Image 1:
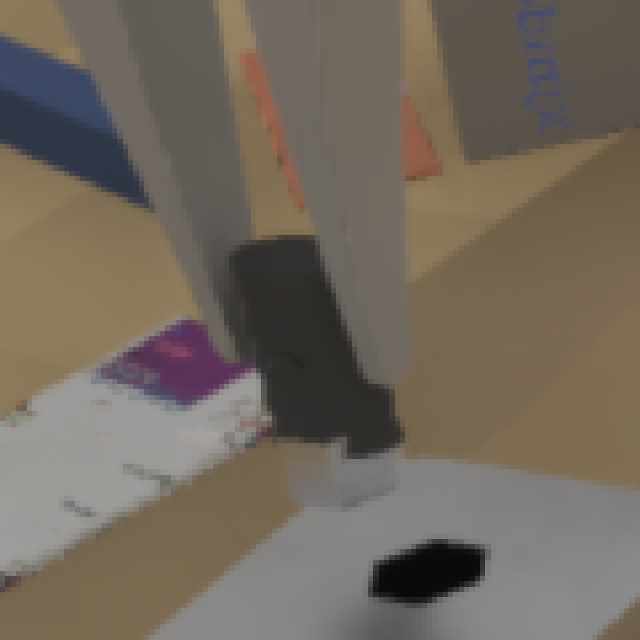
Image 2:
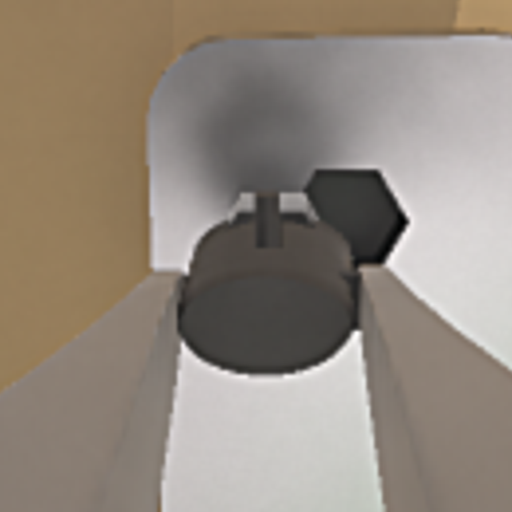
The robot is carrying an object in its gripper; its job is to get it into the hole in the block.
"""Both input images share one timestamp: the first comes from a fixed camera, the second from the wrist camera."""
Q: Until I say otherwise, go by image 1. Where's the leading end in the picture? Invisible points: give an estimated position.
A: [349, 482]
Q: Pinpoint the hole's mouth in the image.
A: [428, 571]
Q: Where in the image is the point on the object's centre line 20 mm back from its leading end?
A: [314, 342]
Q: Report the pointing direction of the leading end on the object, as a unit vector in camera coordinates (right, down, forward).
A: [0.21, 0.91, 0.35]
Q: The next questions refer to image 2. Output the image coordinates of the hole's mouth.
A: [347, 223]
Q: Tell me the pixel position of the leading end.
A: [273, 243]
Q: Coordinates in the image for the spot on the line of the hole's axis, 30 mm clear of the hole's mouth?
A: [360, 291]
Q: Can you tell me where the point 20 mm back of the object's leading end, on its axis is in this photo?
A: [268, 291]
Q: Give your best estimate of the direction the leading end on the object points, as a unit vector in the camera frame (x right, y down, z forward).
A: [0.02, -0.24, 0.97]
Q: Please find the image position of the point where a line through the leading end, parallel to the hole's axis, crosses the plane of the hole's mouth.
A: [273, 220]
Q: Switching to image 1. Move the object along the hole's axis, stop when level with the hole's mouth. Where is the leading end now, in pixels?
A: [367, 558]
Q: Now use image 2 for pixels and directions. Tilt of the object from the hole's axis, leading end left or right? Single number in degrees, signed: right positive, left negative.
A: 1
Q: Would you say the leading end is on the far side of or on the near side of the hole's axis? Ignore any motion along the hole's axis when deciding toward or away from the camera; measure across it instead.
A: near side
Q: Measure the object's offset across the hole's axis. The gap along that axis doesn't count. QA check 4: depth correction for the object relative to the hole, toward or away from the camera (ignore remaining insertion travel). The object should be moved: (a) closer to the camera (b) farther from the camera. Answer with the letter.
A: b
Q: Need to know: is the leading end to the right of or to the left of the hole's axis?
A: left
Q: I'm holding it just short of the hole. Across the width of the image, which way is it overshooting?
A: To the left.
